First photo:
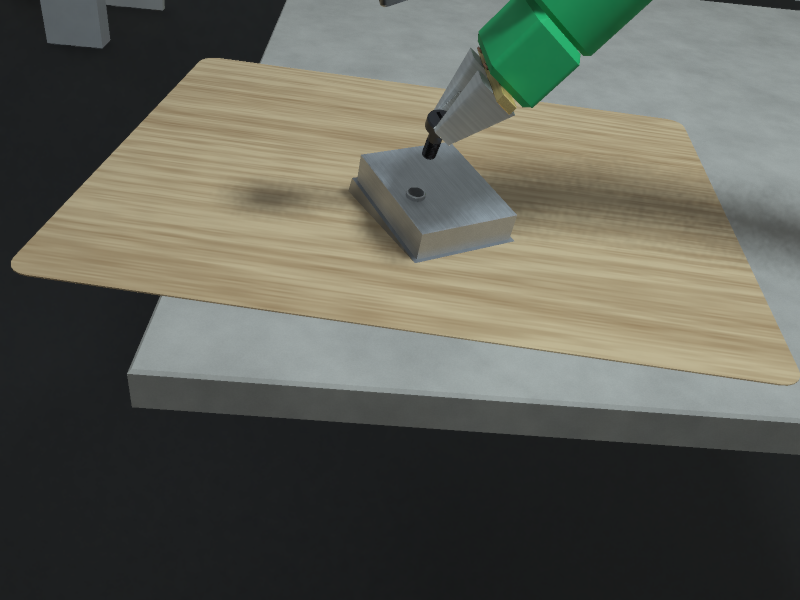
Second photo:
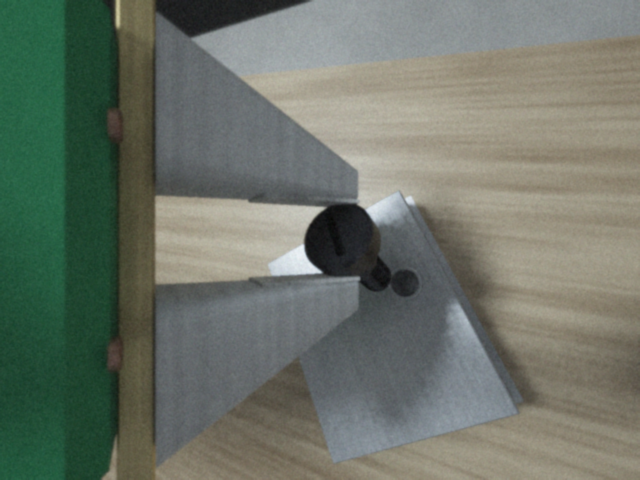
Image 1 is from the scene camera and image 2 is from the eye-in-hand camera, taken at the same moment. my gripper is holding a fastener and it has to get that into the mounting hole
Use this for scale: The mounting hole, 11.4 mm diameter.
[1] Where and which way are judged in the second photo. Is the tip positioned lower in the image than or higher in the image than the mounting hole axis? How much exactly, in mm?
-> 0 mm
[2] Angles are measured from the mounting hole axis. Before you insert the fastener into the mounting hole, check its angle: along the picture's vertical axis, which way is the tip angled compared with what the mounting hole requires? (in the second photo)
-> Down
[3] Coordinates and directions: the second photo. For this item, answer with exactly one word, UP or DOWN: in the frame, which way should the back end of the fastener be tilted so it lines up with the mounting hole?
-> DOWN
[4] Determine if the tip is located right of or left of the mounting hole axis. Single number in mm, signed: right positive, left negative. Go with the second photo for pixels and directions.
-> -3
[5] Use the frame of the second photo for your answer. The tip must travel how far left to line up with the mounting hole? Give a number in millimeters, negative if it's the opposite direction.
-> -3
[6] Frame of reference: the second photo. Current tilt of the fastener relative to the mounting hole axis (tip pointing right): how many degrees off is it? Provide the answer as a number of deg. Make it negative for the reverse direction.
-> 3
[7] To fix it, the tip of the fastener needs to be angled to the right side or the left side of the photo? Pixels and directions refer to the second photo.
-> It needs to be angled to the left side.
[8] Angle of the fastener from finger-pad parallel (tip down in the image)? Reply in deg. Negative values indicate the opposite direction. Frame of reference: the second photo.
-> 25
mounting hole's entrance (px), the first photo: [416, 192]
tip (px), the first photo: [428, 154]
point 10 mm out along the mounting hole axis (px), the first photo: [418, 180]
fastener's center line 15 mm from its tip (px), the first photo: [434, 139]
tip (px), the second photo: [377, 278]
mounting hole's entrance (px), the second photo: [404, 282]
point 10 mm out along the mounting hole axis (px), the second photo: [399, 281]
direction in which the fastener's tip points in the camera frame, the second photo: [0.46, 0.42, 0.78]
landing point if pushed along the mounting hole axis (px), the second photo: [397, 282]
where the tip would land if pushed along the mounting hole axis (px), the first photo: [420, 192]
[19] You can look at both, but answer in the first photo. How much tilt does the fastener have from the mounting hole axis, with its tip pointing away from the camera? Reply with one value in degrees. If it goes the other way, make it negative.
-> 15
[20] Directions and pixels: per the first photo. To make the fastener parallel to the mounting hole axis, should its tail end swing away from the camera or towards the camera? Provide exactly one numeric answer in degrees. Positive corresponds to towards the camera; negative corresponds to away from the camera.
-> -15
